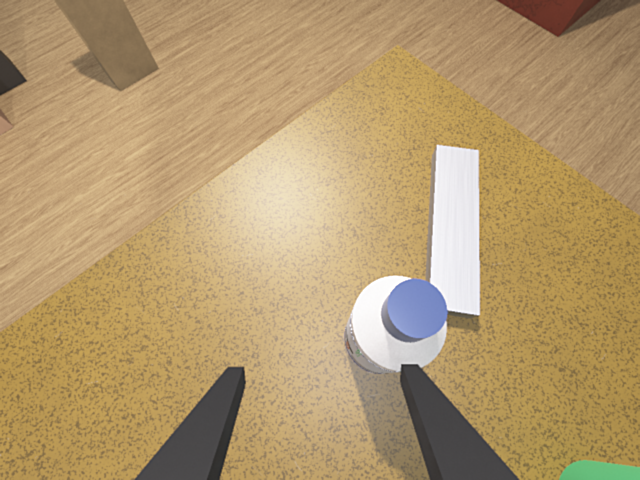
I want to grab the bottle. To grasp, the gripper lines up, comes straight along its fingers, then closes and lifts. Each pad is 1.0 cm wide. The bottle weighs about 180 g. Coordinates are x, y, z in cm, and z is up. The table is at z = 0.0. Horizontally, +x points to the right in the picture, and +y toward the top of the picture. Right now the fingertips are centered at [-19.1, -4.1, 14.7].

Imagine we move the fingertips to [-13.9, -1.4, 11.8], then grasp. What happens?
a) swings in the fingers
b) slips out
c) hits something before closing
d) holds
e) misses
d

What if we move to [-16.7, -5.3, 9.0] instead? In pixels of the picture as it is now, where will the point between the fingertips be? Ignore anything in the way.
[366, 399]

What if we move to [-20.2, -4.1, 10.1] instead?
[303, 374]

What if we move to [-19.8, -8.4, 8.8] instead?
[310, 462]

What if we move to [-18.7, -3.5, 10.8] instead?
[329, 363]

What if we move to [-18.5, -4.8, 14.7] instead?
[337, 392]

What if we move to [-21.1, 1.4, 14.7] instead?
[280, 248]

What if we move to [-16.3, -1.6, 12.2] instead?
[377, 320]
